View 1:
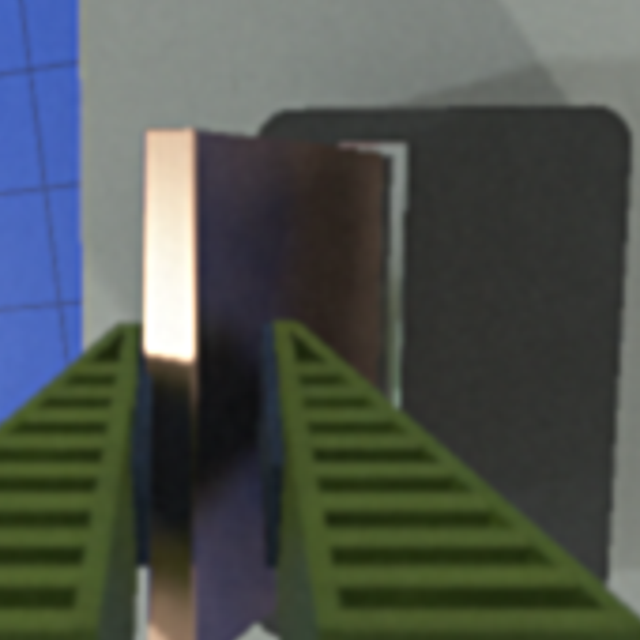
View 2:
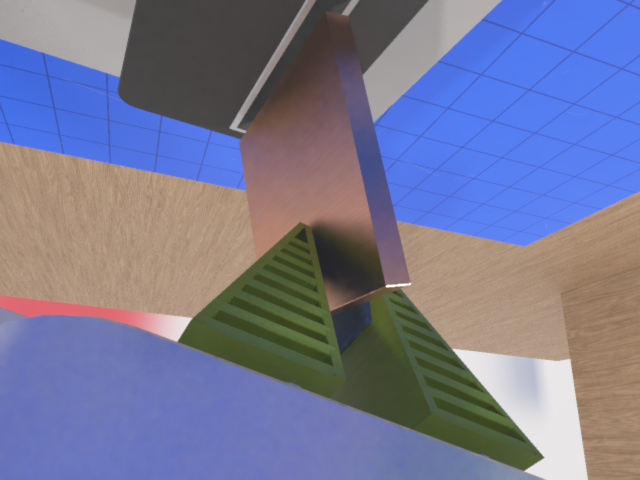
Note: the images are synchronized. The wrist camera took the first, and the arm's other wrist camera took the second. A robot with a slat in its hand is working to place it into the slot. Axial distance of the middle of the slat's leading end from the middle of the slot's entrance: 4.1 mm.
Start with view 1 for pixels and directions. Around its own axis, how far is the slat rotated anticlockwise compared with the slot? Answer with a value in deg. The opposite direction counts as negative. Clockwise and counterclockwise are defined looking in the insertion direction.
0
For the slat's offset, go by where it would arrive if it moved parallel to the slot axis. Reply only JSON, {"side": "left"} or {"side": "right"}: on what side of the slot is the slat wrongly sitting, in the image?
{"side": "left"}
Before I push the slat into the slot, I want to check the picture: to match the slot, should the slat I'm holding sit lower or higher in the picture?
lower
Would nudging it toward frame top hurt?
Yes
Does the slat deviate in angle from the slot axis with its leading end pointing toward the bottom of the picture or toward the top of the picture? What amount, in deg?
0°
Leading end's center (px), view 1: (360, 340)
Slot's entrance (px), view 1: (366, 343)
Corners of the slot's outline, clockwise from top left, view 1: (349, 155), (393, 155), (383, 524), (341, 521)
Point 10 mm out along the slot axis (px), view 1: (361, 352)
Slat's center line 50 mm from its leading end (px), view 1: (228, 388)
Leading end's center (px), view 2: (284, 89)
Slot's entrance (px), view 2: (284, 74)
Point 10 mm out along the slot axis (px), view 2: (281, 103)
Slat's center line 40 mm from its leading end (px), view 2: (308, 221)
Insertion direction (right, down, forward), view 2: [0.04, -0.92, 0.39]
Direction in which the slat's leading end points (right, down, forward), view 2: [-0.18, -0.95, 0.27]
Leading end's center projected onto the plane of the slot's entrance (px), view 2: (285, 77)
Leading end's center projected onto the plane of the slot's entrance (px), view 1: (362, 336)
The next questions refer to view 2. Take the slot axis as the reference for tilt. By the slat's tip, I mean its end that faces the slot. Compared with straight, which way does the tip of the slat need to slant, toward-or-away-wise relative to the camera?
Away from the camera
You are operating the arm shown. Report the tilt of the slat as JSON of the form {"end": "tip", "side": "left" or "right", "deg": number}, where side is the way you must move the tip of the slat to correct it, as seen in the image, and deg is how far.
{"end": "tip", "side": "right", "deg": 13}
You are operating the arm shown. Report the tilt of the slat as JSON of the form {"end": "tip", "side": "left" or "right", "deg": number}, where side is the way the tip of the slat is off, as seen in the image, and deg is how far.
{"end": "tip", "side": "left", "deg": 13}
